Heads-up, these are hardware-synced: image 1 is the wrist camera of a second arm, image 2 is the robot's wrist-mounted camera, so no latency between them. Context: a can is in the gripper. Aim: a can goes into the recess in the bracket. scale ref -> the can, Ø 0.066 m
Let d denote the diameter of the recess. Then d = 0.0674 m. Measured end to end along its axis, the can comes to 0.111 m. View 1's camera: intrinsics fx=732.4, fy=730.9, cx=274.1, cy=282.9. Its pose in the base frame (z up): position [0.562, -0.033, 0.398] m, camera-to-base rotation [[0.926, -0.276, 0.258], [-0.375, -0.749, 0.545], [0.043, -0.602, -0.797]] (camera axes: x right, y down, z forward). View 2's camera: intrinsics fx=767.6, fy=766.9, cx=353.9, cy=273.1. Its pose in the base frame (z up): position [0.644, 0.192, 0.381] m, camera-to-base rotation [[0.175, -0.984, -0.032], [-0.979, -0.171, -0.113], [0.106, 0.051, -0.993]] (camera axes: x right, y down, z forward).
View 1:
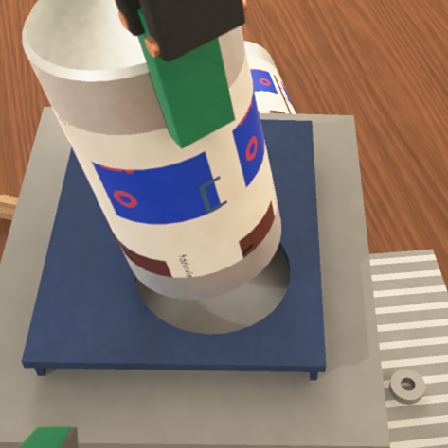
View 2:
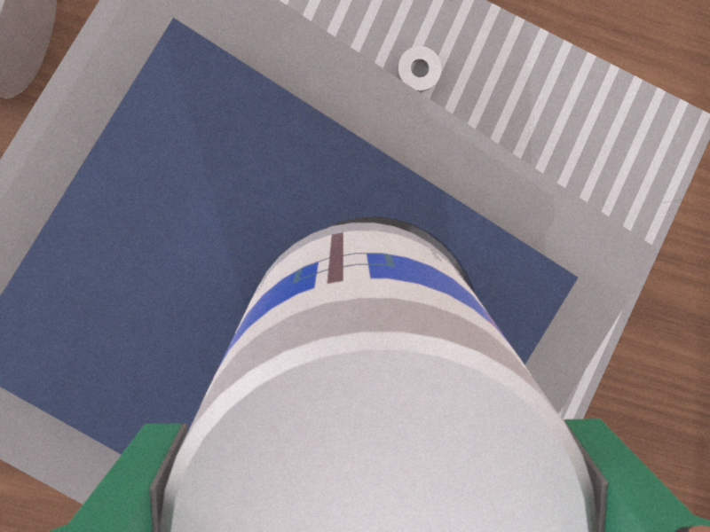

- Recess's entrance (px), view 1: (213, 269)
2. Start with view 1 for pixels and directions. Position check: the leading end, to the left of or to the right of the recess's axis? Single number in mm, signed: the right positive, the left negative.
-3.1
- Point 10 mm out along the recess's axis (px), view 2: (378, 329)
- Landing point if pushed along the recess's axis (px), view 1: (205, 261)
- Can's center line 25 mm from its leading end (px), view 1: (190, 198)
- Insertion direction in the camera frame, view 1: [-0.04, 0.60, 0.80]
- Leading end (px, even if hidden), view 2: (362, 334)
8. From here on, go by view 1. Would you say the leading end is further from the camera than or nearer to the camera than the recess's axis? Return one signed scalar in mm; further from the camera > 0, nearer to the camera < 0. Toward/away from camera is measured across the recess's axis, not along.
4.5
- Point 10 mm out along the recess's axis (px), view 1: (212, 254)
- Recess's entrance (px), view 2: (373, 325)
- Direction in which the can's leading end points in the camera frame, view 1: [0.14, 0.59, 0.80]
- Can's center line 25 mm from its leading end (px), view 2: (364, 362)
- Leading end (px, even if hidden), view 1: (204, 238)
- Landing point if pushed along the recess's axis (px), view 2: (356, 327)
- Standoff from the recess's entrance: 15.5 mm
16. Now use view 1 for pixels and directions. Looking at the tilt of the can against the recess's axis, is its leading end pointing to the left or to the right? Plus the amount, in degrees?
11° right
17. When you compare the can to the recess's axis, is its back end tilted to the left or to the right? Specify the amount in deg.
11° left
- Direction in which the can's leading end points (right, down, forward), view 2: [-0.01, -0.21, 0.98]
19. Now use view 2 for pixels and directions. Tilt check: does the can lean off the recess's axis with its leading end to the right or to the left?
Right
